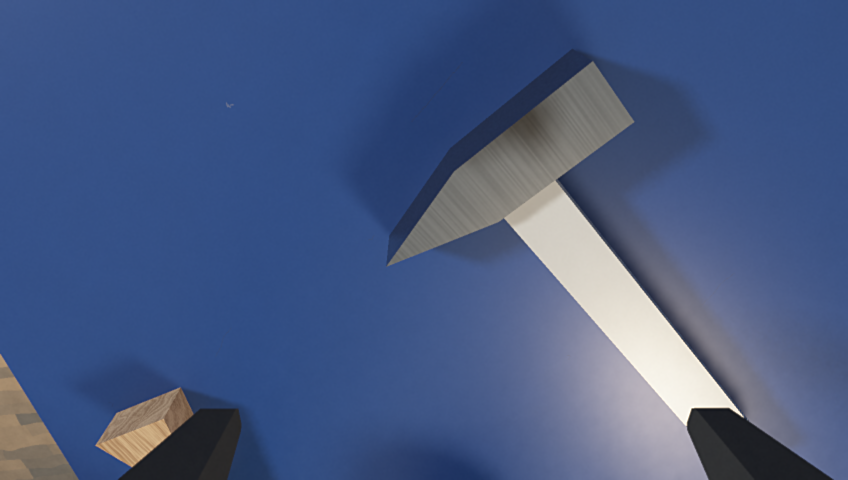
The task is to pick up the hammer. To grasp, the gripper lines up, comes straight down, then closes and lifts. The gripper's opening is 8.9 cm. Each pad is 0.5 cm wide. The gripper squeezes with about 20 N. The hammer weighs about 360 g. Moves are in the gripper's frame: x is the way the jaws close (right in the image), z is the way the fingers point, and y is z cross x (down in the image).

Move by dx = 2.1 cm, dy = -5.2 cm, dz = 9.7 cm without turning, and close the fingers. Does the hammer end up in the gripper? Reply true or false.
false

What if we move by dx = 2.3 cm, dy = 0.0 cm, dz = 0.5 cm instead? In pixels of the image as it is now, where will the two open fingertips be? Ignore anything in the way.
(360, 396) and (787, 395)

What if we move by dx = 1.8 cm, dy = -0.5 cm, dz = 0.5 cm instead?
(334, 378) and (772, 378)

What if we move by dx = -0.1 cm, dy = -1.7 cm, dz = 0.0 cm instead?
(221, 350) and (705, 350)

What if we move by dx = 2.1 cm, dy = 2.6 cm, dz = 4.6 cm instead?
(368, 362) and (668, 362)
